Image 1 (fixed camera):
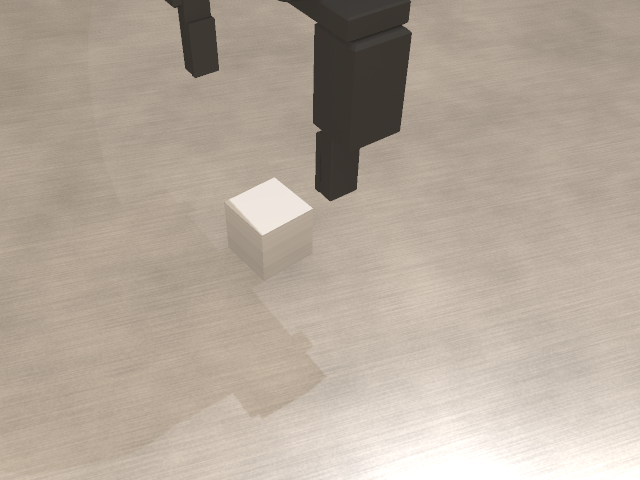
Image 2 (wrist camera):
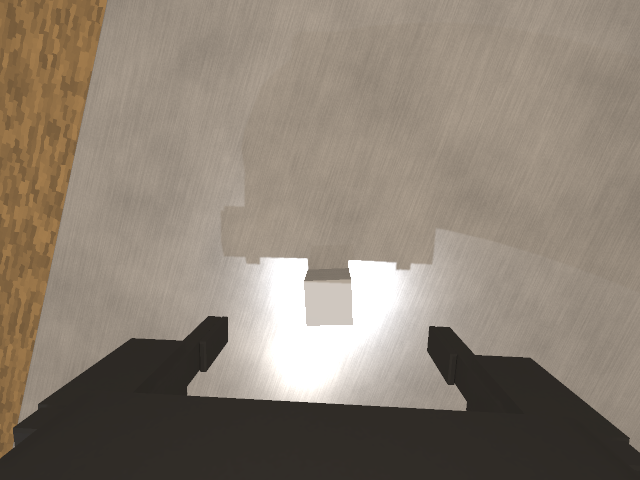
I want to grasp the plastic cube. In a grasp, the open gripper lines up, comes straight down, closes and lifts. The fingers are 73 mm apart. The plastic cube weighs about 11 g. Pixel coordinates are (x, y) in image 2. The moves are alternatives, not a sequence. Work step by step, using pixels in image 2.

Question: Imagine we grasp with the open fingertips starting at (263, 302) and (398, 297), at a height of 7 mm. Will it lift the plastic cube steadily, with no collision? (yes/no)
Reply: Way in: clear.
The fingers overlap it by 16 mm from their tips.
Width at the pads: 22 mm
Once gripped, the pads press on it head-on.
Weight: about 11 g
Center of mass: (328, 295), 4 mm horizontally from the middle of where it's gripped
The pads can hold that.
Answer: yes

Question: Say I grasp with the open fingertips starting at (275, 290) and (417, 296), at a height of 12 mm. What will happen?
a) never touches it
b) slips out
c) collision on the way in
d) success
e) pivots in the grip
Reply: Way in: clear.
The fingers overlap it by 10 mm from their tips.
Width at the pads: 23 mm
Once gripped, the pads press on it head-on.
Weight: about 11 g
Center of mass: (328, 295), 2 mm horizontally from the middle of where it's gripped
The pads can hold that.
Answer: d

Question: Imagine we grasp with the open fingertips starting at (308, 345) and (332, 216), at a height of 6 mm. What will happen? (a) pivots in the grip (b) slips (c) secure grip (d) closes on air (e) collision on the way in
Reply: Way in: clear.
The fingers overlap it by 17 mm from their tips.
Width at the pads: 23 mm
Once gripped, the pads press on it head-on.
Weight: about 11 g
Center of mass: (328, 295), 7 mm horizontally from the middle of where it's gripped
The pads can hold that.
Answer: c

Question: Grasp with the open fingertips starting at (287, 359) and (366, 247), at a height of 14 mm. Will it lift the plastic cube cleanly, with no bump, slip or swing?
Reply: Way in: clear.
The fingers overlap it by 9 mm from their tips.
Width at the pads: 31 mm
Once gripped, the pads press on it head-on.
Weight: about 11 g
Center of mass: (328, 295), 1 mm horizontally from the middle of where it's gripped
The pads can hold that.
Answer: Yes.

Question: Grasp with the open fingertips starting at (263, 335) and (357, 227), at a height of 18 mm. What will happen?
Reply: Way in: clear.
The fingers overlap it by 5 mm from their tips.
They only catch its edge, so the first finger pushes it aside.
Answer: A finger catches its edge, and pushes it aside.

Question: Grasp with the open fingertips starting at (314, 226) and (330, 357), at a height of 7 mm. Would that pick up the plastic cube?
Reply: Way in: clear.
The fingers overlap it by 16 mm from their tips.
Width at the pads: 22 mm
Once gripped, the pads press on it head-on.
Weight: about 11 g
Center of mass: (328, 295), 3 mm horizontally from the middle of where it's gripped
The pads can hold that.
Answer: Yes.

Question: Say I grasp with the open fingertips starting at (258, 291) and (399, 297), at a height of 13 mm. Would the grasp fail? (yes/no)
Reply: Way in: clear.
The fingers overlap it by 10 mm from their tips.
Width at the pads: 23 mm
Once gripped, the pads press on it head-on.
Weight: about 11 g
Center of mass: (328, 295), 1 mm horizontally from the middle of where it's gripped
The pads can hold that.
Answer: no
